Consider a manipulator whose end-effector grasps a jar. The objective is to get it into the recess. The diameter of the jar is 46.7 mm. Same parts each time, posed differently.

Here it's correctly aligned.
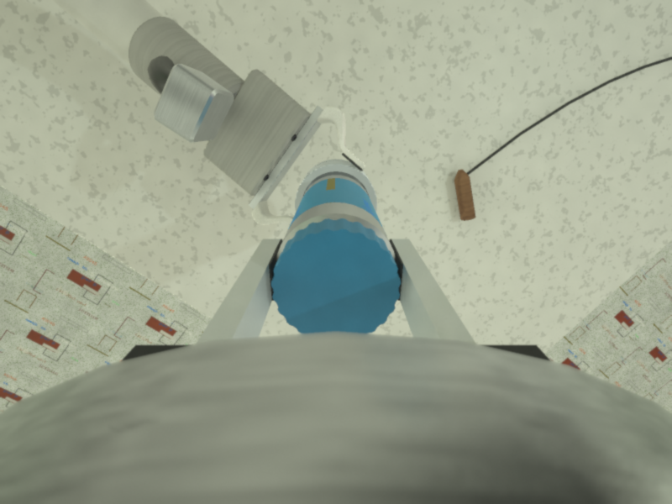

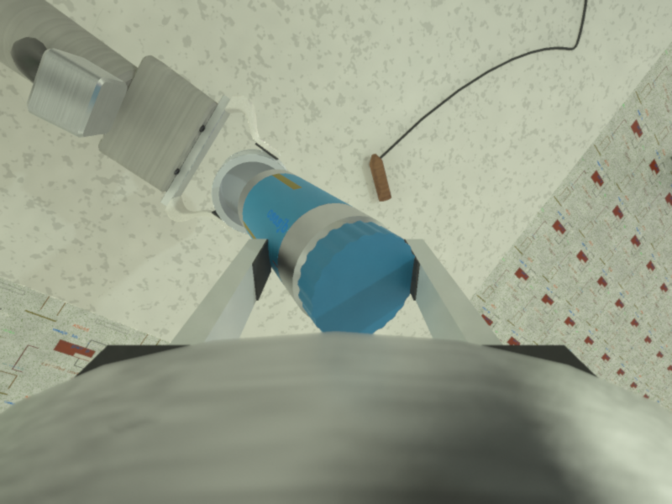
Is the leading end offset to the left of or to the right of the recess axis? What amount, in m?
0.0121 m right
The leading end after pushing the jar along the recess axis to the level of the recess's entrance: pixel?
[272, 196]

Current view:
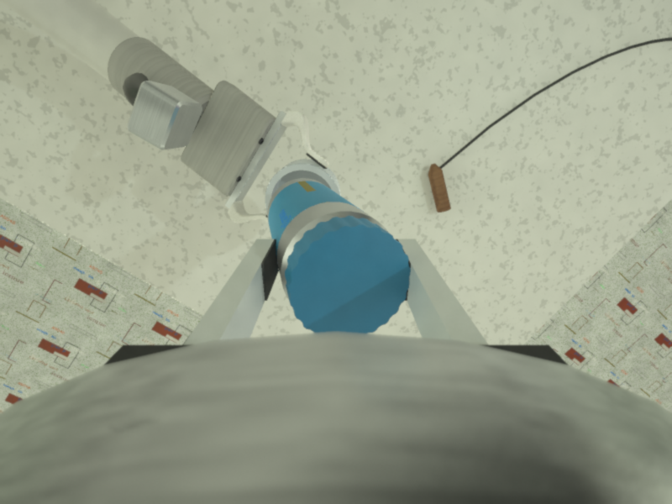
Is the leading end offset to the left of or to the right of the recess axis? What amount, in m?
0.0033 m right
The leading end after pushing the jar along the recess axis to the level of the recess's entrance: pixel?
[307, 202]

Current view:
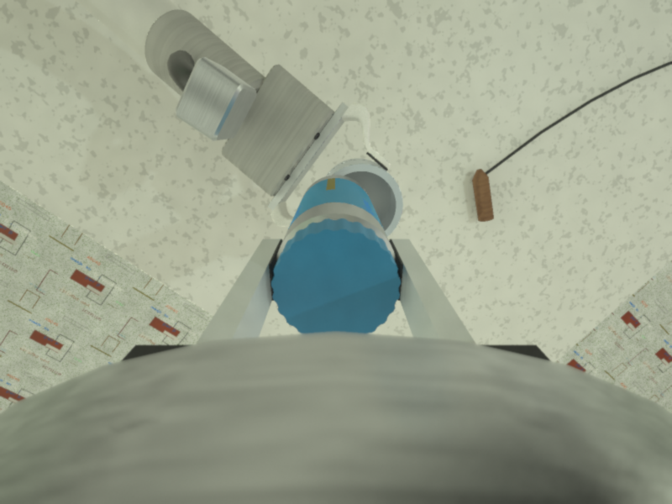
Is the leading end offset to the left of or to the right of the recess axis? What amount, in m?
0.0161 m left
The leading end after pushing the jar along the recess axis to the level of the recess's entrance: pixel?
[336, 209]

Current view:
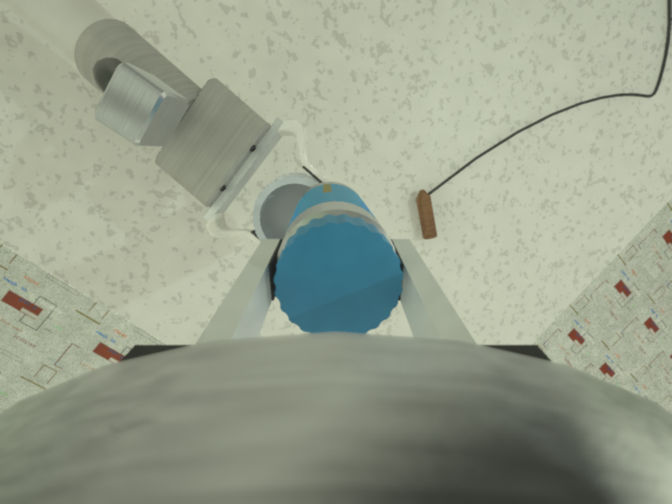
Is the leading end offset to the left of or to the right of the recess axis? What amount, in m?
0.0233 m right
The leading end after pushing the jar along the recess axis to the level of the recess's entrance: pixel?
[330, 215]

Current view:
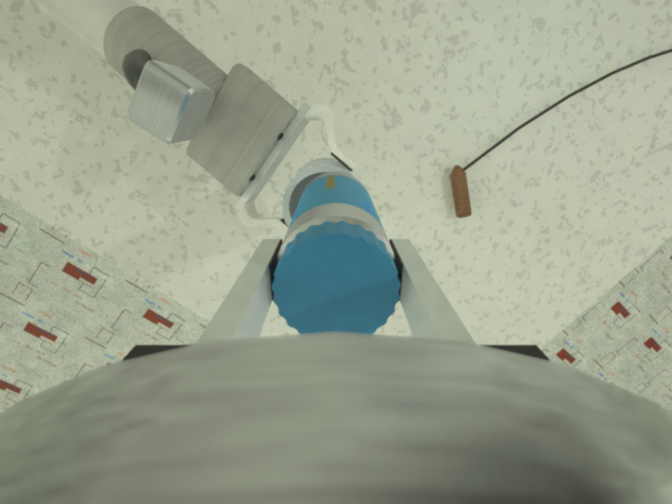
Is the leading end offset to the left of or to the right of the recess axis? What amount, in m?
0.0072 m right
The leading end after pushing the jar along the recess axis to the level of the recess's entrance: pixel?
[335, 205]

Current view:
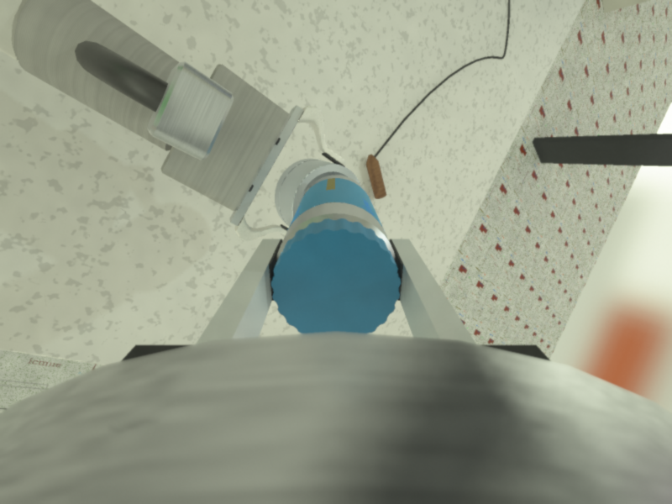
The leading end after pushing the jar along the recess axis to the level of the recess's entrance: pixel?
[327, 205]
